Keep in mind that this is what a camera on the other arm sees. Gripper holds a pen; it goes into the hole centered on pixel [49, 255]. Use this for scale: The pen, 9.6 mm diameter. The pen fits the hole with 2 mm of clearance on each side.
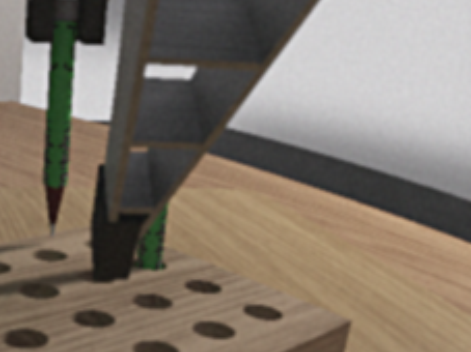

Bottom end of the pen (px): (51, 237)
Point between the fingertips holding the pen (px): (63, 41)
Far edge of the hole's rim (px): (49, 249)
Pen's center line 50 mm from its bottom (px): (59, 108)
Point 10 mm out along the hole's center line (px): (51, 229)
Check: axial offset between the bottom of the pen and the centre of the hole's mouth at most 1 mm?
No
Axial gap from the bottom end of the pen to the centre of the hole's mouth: 2.7 mm
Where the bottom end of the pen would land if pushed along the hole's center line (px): (51, 243)
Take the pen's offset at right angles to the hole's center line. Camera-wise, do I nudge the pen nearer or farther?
nearer
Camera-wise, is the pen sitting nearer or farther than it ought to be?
farther
